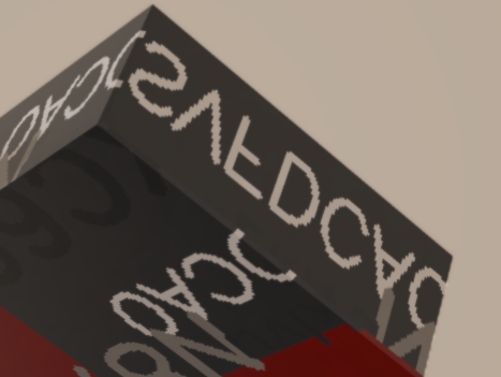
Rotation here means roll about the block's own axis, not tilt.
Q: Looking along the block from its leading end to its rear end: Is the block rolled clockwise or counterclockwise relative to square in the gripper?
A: Clockwise

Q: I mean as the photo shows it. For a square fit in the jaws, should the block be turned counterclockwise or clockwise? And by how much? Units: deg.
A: Counterclockwise, 22°

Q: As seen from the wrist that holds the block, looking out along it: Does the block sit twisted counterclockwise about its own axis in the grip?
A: Yes

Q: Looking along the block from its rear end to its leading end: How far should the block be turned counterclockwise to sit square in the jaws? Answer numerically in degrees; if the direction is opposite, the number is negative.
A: -22
